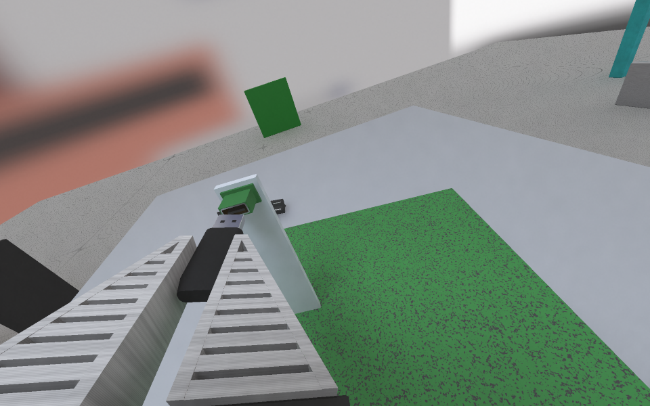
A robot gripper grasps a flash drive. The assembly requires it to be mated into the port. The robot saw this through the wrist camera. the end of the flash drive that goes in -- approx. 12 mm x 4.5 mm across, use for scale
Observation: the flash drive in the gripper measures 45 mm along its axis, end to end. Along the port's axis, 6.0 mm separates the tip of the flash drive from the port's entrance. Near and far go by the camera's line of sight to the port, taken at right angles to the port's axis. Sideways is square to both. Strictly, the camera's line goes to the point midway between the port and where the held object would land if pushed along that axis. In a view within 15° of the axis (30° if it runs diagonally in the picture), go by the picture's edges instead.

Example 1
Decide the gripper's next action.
Twist the flash drive 18° anticlockwise, as seen from its tail end. Then slide it straight in.
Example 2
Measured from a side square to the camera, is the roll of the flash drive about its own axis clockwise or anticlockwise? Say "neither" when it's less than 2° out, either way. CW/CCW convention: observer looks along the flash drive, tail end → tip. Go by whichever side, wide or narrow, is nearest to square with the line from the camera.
anticlockwise
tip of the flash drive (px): [232, 217]
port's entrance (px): [235, 211]
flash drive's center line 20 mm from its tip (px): [220, 245]
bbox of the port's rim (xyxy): [221, 203, 248, 218]
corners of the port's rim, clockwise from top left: [221, 210], [244, 203], [248, 211], [226, 218]
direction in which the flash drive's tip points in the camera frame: [-0.08, -0.54, 0.84]
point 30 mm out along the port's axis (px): [217, 252]
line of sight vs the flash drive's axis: 39°
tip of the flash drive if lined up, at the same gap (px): [232, 217]
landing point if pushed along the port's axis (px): [235, 211]
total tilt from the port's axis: 0°
